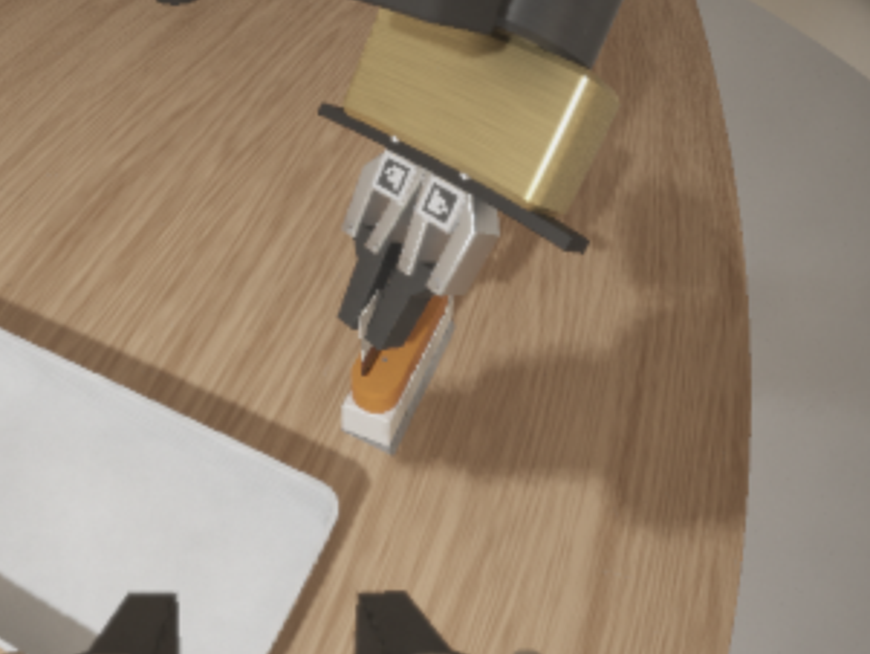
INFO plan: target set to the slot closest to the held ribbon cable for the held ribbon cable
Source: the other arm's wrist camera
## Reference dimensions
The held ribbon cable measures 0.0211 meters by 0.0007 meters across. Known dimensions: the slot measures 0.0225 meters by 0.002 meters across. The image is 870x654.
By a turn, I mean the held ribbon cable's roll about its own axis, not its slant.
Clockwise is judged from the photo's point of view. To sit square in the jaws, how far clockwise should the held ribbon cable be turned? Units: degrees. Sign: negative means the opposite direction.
21
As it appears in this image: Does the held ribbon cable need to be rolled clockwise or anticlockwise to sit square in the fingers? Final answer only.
clockwise
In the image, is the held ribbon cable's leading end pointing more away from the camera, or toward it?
away
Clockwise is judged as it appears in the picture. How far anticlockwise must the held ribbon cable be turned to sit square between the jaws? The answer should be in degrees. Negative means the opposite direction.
-21
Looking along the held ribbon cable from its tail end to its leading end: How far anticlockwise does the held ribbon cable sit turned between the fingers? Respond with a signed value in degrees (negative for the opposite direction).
21
